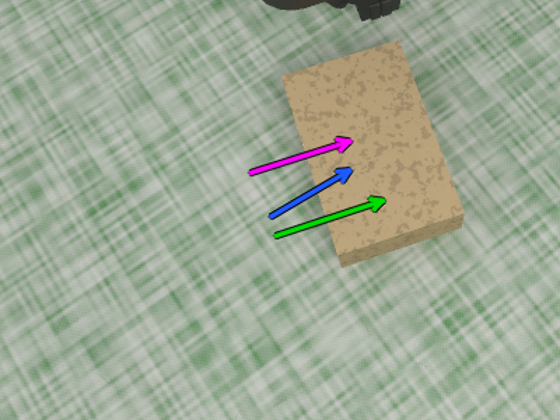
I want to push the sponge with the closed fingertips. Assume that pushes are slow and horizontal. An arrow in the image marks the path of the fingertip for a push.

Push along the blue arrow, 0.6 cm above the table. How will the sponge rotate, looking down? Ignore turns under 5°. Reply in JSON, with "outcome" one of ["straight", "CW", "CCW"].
{"outcome": "straight"}
